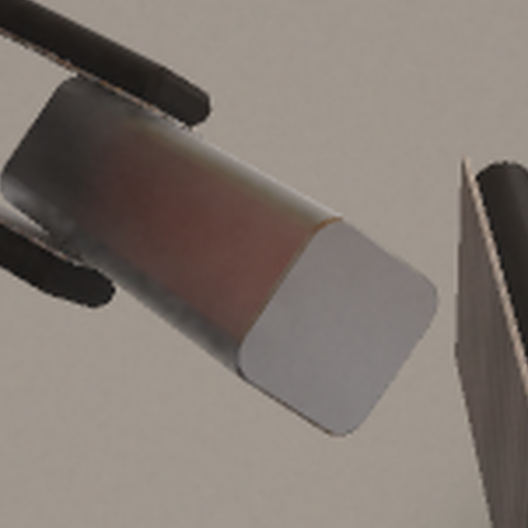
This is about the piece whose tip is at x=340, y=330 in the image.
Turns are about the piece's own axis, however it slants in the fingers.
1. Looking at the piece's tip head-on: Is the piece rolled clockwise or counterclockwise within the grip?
clockwise
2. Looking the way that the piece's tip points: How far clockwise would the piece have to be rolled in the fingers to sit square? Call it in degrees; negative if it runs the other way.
+7
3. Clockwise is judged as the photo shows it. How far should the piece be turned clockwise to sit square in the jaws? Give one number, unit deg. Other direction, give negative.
-7
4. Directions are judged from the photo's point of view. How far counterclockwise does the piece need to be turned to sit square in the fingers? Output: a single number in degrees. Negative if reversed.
+7
